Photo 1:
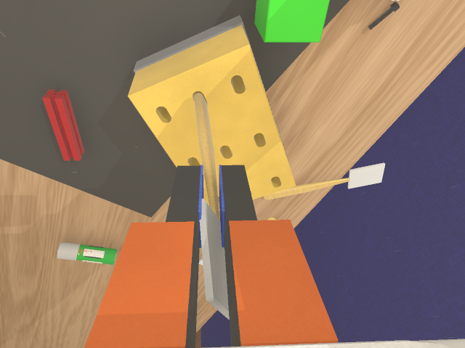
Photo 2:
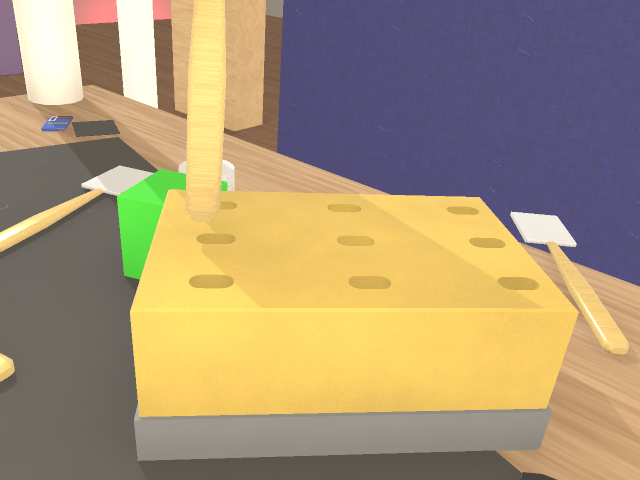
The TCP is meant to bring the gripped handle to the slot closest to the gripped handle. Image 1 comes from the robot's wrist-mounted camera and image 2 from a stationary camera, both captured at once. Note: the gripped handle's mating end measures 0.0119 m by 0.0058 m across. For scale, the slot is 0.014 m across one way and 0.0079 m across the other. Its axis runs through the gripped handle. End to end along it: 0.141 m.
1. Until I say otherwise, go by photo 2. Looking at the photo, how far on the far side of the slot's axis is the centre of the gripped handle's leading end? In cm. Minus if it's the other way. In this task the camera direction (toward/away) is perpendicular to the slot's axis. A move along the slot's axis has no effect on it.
0.25
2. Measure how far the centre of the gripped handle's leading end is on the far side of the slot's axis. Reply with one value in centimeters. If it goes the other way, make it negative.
0.25
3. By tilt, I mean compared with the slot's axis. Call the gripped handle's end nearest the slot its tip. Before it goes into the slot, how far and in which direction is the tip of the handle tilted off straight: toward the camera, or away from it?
2° toward the camera
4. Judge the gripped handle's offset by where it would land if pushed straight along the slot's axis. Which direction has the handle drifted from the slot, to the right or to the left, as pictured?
It has drifted to the left.
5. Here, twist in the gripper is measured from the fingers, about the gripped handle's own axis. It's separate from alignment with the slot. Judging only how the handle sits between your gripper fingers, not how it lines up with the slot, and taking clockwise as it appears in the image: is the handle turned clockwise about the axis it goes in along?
No
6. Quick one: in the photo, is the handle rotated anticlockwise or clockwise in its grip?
It's rotated anticlockwise in its grip.
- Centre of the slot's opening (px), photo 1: [200, 100]
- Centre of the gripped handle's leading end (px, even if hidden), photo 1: [200, 97]
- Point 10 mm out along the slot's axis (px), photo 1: [200, 107]
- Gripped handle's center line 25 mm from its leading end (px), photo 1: [202, 118]
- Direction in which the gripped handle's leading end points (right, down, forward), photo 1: [-0.12, -0.69, 0.72]
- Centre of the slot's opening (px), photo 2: [216, 238]
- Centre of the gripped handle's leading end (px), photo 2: [202, 220]
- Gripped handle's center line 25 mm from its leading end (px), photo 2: [204, 152]
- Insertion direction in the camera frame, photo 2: [-0.07, 0.89, 0.45]
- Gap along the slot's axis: 0.62 cm
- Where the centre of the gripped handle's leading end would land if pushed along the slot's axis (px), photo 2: [202, 235]
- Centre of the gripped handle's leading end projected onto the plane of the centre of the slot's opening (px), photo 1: [199, 93]
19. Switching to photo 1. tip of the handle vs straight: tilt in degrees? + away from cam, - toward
-2°
